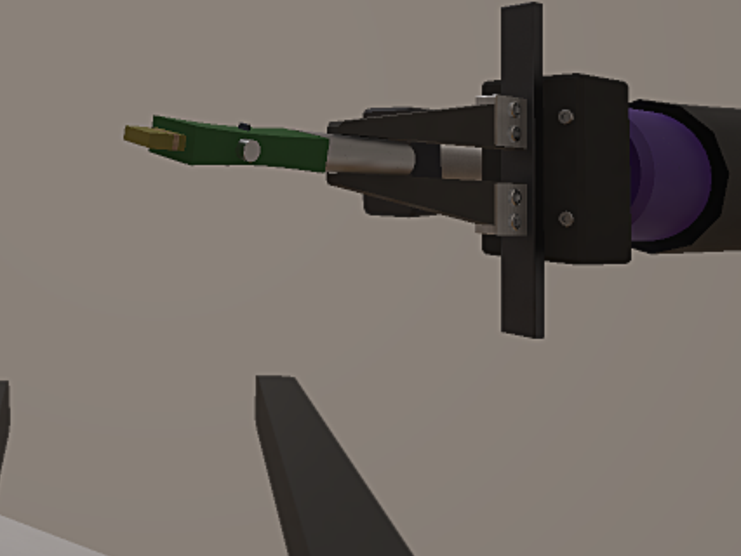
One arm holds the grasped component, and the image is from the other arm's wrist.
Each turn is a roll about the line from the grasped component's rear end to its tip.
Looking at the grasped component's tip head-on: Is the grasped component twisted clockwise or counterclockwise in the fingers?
clockwise

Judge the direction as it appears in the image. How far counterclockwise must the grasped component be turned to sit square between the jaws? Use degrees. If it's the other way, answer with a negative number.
10
